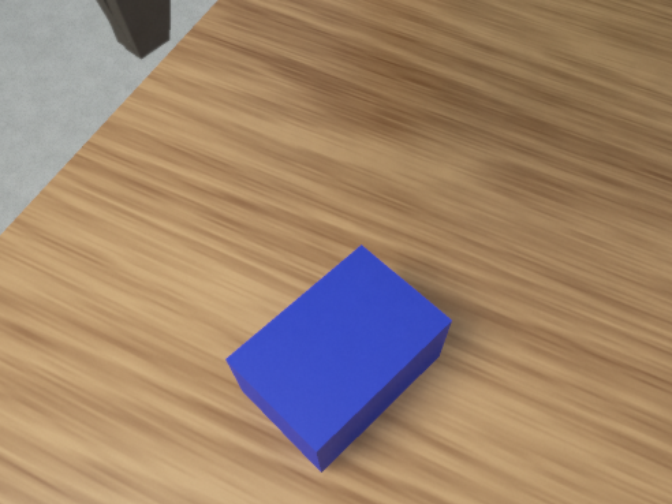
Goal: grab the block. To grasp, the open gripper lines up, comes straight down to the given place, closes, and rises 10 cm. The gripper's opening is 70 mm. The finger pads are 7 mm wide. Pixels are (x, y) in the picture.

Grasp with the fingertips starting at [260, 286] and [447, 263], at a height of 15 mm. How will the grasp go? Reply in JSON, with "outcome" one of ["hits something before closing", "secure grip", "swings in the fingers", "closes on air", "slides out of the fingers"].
{"outcome": "slides out of the fingers"}
